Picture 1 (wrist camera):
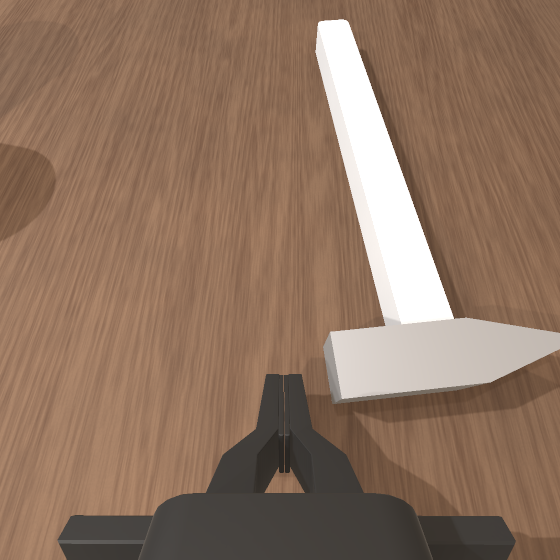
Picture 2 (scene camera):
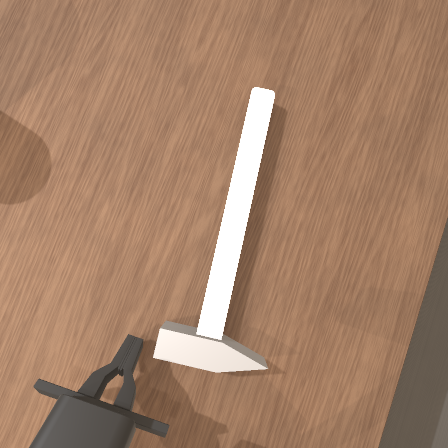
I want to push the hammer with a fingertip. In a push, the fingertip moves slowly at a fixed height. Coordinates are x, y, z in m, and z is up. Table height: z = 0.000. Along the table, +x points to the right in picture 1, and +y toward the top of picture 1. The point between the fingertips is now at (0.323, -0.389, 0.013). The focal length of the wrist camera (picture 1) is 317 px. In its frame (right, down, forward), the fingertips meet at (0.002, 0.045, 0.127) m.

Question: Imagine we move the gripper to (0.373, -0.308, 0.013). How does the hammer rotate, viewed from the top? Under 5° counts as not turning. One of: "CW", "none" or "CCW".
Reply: CW

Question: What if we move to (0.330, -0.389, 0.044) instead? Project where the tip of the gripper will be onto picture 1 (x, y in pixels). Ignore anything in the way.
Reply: (306, 380)

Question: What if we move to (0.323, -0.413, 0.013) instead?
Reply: (284, 460)
